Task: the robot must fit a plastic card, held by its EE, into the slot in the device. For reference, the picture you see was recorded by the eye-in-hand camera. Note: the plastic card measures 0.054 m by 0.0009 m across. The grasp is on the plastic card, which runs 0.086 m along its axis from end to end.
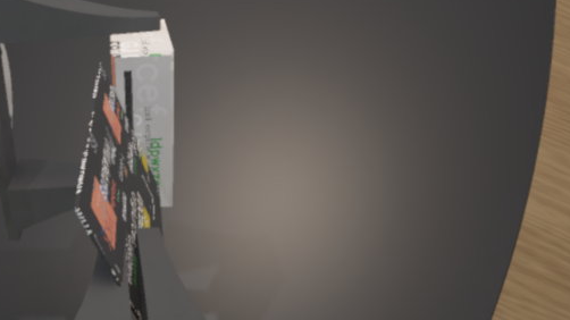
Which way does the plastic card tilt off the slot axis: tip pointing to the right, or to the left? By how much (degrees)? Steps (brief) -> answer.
Tip at (131, 129)
50 mm back along its center line: (130, 209)
If it were straight, that would be at (136, 218)
The difference has a component of 5.9 px to the left
At about 3.67 px/mm, that's 5.9 / 3.67 = 1.6 mm
Its tail end leans asin(1.6 / 50) = 2° that way, so its tip points to the right
Answer: 2° right
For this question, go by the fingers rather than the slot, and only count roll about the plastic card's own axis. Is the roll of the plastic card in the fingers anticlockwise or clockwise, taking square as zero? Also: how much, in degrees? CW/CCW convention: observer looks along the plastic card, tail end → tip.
24° anticlockwise
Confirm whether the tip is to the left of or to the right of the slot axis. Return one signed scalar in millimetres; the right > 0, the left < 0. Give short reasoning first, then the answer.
Tip at (131, 129), slot at (130, 140)
Gap along the axis ≈ 4.5 mm
Pushed straight in, it lands at (130, 123)
Its miss has a component of 1.4 px to the right
Scale that way ≈ 2.75 px/mm
Offset = 1.4 / 2.75 = 0.5 mm
Answer: 0.5
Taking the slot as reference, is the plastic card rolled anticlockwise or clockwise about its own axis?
anticlockwise
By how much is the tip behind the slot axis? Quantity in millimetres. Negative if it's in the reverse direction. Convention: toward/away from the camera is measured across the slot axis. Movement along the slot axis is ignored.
-7.2
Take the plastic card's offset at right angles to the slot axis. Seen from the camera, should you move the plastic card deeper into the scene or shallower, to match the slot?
Deeper
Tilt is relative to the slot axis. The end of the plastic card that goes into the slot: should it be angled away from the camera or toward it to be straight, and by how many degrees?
Toward the camera, 3°
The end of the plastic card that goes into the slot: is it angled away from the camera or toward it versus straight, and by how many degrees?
Away from the camera, 3°
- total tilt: 4°
